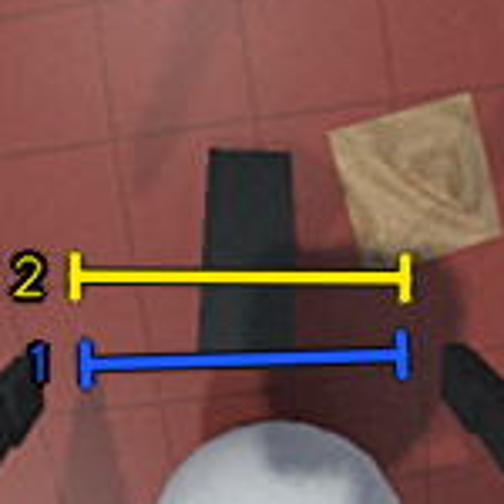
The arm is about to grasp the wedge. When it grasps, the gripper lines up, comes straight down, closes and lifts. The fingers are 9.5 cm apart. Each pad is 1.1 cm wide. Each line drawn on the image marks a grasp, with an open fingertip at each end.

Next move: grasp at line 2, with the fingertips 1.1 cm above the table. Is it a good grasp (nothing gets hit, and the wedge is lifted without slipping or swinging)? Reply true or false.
true
